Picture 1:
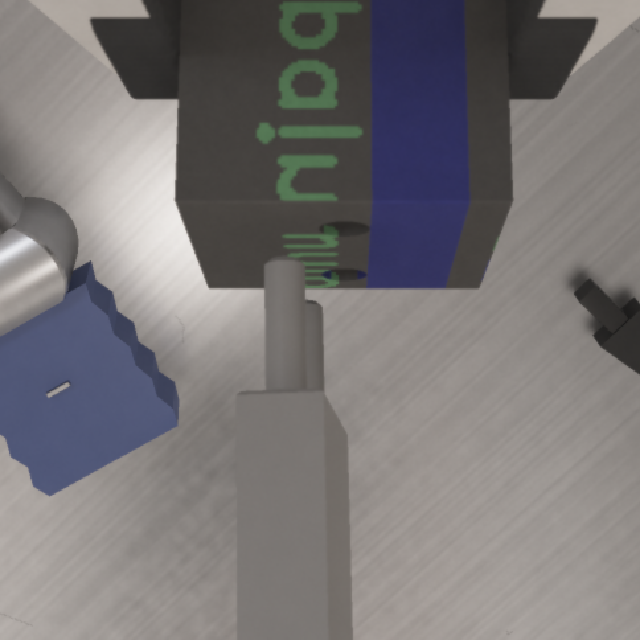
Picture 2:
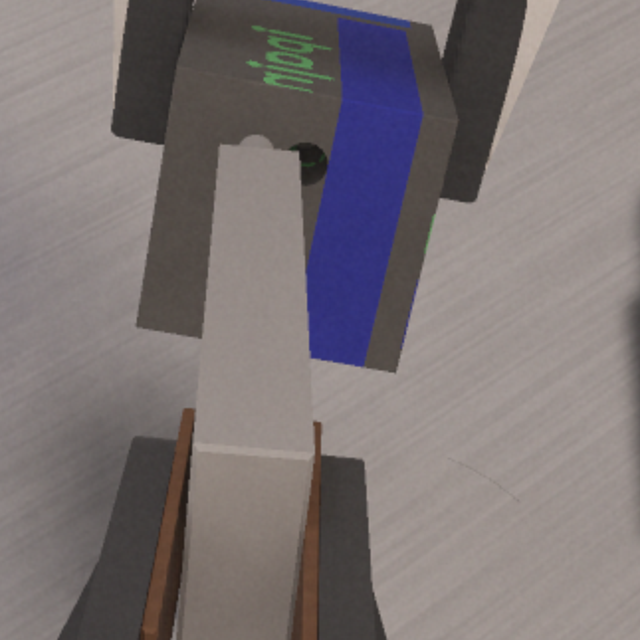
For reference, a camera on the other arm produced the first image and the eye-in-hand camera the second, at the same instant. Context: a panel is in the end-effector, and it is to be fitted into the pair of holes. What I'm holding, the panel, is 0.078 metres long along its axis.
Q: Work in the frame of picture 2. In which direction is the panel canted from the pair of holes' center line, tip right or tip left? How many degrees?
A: 1.4° left
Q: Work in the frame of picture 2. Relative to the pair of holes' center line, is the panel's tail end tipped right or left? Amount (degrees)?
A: 1.4° right
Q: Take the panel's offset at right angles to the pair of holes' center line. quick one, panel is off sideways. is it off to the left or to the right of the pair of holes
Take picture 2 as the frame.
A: to the left
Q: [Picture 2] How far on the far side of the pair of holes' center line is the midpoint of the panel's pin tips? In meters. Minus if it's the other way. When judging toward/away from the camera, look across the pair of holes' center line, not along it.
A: -0.0024
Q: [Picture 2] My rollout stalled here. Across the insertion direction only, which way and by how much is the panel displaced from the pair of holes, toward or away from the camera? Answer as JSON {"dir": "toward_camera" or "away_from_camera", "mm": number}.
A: {"dir": "toward_camera", "mm": 2.4}
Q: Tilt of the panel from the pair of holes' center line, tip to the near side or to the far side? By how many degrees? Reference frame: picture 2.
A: 0.1° to the near side
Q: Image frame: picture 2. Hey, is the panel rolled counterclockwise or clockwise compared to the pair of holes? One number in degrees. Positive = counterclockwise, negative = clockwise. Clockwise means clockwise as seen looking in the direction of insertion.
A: 4.8
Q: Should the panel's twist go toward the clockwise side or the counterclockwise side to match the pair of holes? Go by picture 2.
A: clockwise
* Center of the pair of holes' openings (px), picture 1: (344, 253)
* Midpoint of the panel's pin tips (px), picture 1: (295, 282)
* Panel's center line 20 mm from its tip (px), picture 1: (298, 468)
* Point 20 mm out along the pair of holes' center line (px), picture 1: (344, 434)
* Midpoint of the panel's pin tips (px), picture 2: (248, 224)
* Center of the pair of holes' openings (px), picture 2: (290, 234)
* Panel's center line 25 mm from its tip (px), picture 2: (245, 313)
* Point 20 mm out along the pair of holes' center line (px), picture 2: (288, 302)
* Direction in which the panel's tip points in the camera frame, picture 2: [-0.03, -0.48, 0.88]
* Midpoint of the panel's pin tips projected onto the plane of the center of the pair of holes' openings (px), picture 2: (250, 212)
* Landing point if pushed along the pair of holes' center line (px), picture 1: (295, 248)
